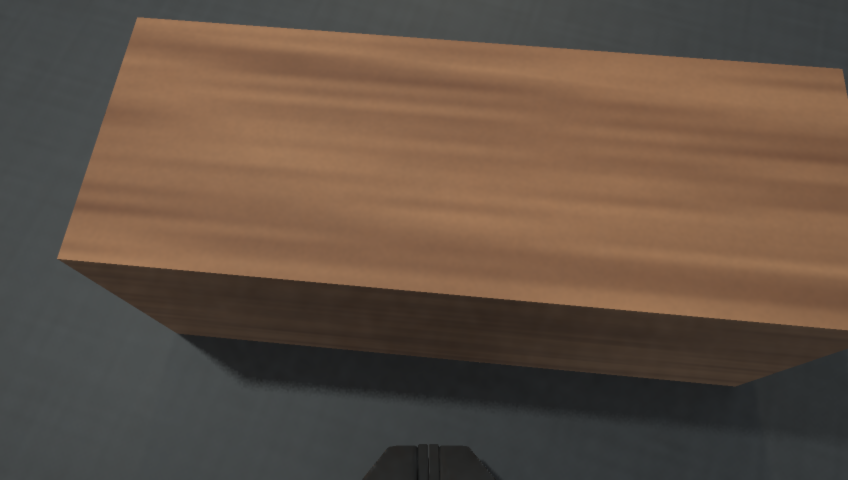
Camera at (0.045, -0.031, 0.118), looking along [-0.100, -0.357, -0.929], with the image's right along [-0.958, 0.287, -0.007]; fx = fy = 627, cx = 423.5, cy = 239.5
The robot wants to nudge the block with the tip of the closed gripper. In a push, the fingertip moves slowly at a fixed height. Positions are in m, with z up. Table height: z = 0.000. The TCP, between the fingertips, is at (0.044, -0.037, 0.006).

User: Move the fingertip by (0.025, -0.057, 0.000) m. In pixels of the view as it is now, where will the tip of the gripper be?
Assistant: (225, 199)

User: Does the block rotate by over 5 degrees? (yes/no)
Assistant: yes
